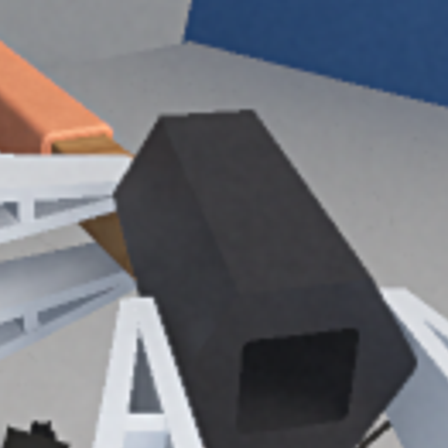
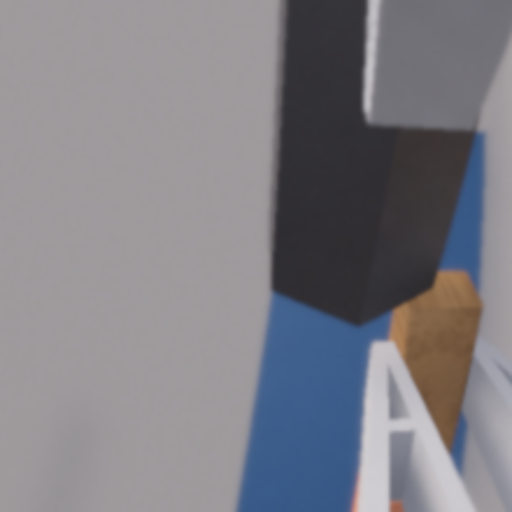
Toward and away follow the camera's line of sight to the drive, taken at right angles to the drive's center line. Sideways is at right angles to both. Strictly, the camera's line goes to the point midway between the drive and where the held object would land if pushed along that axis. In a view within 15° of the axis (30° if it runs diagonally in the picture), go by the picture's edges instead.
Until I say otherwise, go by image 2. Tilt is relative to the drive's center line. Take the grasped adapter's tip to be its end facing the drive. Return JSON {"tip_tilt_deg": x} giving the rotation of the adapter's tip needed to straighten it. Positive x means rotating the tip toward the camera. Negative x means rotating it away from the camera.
{"tip_tilt_deg": 18.7}

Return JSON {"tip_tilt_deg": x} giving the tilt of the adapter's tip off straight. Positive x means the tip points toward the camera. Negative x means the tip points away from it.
{"tip_tilt_deg": -18.7}

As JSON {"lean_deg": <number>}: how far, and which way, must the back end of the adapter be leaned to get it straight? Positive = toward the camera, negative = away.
{"lean_deg": -18.7}

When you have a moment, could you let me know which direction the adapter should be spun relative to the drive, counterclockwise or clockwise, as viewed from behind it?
Clockwise

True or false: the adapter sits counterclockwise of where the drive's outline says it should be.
True.

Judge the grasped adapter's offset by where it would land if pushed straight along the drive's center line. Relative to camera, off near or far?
Near

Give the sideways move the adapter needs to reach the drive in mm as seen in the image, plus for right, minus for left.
+12 mm

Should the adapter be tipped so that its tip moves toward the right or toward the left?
Its tip should move toward the right.

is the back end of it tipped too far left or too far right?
right

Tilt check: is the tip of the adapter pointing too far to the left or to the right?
left
